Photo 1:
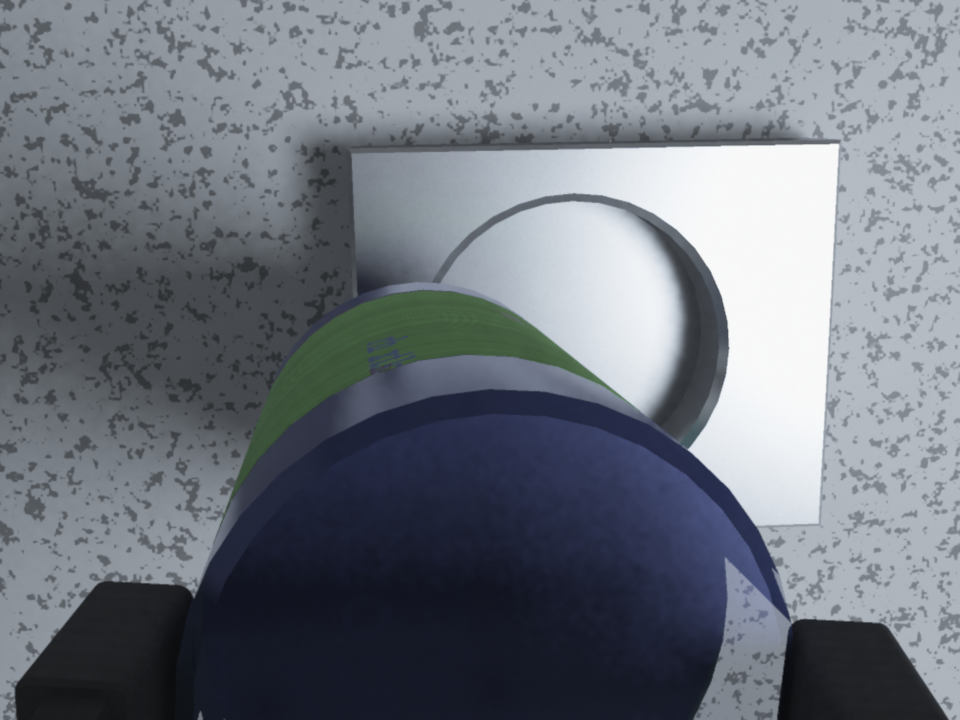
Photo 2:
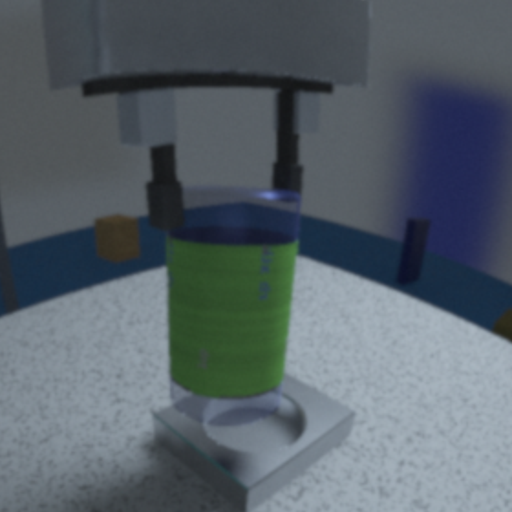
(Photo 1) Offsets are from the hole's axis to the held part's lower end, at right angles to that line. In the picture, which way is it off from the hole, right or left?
left
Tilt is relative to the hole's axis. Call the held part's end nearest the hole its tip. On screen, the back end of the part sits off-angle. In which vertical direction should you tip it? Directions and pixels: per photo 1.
Down
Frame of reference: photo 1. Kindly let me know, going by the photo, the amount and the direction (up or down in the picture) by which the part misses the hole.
Down, 9.0 mm
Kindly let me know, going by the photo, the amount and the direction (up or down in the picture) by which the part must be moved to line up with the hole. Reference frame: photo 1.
Up, 9.0 mm
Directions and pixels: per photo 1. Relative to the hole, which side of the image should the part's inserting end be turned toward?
Right
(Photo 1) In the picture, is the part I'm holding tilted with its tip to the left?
Yes
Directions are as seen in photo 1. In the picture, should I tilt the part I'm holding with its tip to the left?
No
